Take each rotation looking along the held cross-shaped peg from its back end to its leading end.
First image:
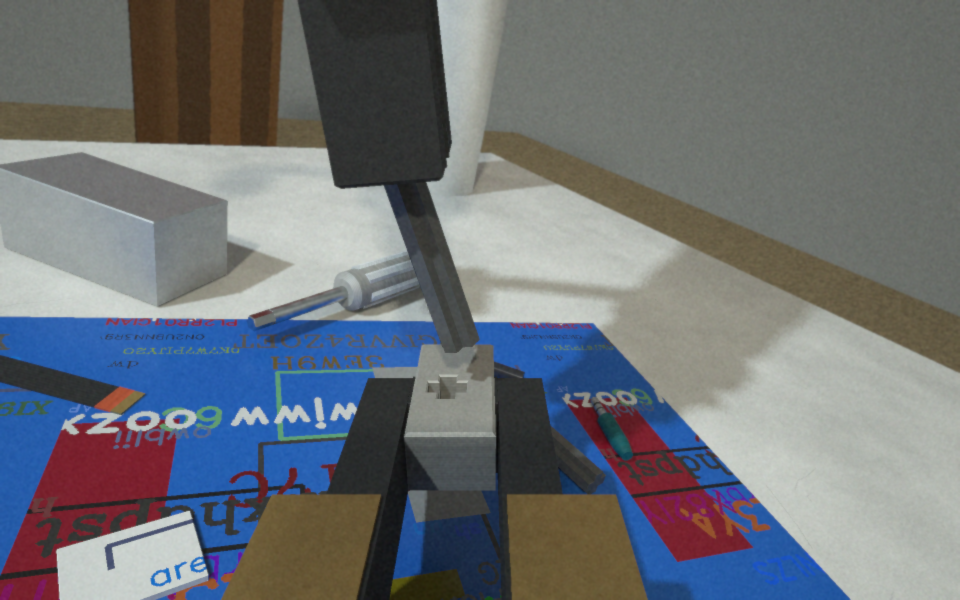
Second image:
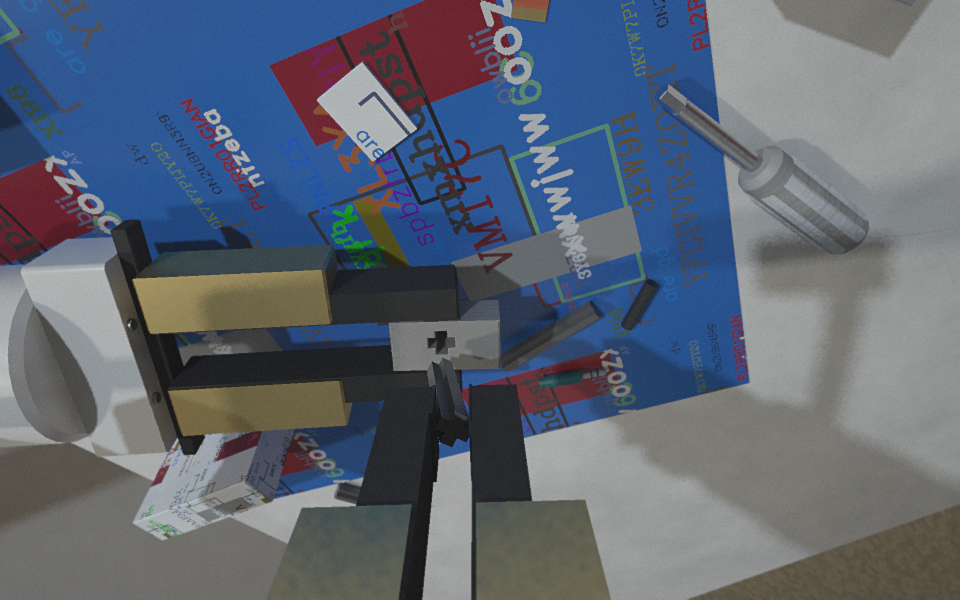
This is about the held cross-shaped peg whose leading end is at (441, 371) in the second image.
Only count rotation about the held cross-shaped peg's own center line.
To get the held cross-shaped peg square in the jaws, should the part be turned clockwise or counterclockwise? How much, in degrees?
29° counterclockwise
